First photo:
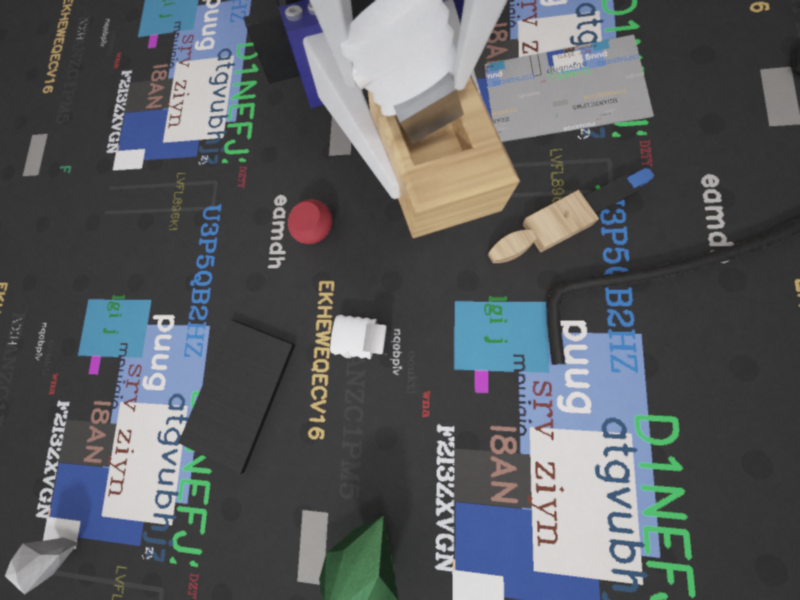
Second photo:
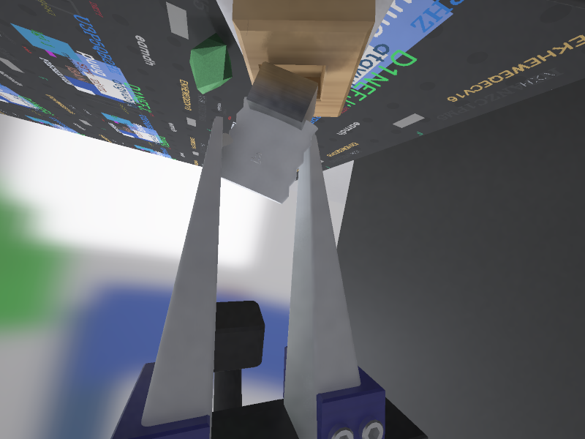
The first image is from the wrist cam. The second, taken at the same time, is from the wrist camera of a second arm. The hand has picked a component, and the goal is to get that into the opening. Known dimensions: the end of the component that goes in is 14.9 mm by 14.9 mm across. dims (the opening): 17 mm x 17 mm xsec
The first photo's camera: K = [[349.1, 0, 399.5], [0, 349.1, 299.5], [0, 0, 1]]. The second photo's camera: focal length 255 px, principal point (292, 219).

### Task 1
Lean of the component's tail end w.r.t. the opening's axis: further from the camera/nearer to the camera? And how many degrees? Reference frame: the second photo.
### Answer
1° further
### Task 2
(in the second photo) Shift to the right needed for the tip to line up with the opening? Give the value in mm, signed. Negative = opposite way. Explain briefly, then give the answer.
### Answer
Tip at (292, 87), opening at (293, 85)
Gap along the axis ≈ 3.4 mm
Pushed straight in, it lands at (292, 76)
Its miss has a component of 1.3 px to the left
Scale that way ≈ 3.52 px/mm
Offset = 1.3 / 3.52 = 0.4 mm
Answer: 0.4
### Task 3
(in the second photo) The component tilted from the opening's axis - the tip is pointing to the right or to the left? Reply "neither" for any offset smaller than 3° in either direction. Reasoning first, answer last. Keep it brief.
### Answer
Tip at (292, 87)
30 mm back along its center line: (248, 187)
If it were straight, that would be at (288, 196)
The difference has a component of 41.2 px to the left
At about 3.7 px/mm, that's 41.2 / 3.7 = 11.1 mm
Its tail end leans asin(11.1 / 30) = 22° that way, so its tip points to the right
Answer: Right
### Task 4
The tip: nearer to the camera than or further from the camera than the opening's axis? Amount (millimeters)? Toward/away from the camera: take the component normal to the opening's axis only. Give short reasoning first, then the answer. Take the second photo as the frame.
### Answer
The second photo: tip at (292, 87), opening at (293, 85)
The first photo: tip at (428, 108), opening at (433, 129)
Let g be the gap along the axis, d the offset away from the second photo's camera, and s the offset to the right in the second photo
s ≈ -0.4 mm
In the second photo it looks 0.7 mm out along the axis: 0.86 g + 0.51 d = 0.7
In the first photo it looks 5.0 mm out along the axis: 0.63 g - 0.7 d + 0.32 s = 5.0
Solving: g = 3.4 mm, d = -4.3 mm
Answer: 4.3 mm nearer
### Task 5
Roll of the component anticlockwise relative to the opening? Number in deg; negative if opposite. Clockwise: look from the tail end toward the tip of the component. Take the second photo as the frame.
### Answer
0
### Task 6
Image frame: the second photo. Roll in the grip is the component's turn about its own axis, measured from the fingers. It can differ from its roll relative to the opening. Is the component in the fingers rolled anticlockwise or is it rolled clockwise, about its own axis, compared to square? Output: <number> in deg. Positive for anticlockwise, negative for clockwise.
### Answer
22
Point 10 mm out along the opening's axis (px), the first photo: (437, 101)
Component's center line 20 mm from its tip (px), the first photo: (404, 52)
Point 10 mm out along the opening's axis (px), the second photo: (292, 118)
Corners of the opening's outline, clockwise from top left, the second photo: (260, 65), (326, 66), (320, 100), (267, 99)
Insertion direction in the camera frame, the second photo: [0.03, -1.00, 0.05]
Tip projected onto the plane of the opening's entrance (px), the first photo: (427, 117)
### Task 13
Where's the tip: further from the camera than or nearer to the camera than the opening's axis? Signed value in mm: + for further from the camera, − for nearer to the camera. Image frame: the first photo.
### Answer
3.8
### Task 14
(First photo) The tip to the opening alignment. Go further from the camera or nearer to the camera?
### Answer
Nearer
